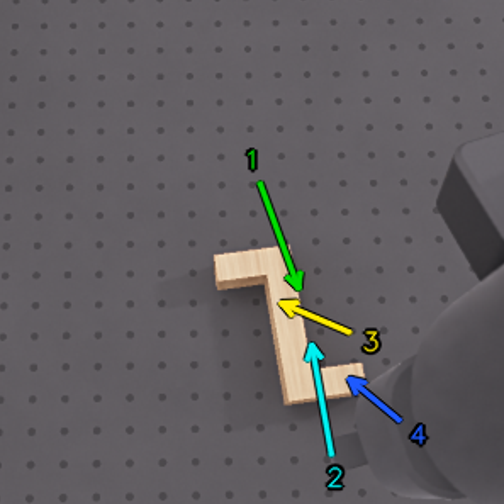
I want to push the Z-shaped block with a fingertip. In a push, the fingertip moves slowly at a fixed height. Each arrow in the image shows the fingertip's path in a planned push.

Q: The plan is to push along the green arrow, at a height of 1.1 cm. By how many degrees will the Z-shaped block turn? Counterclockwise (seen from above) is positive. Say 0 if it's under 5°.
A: -6
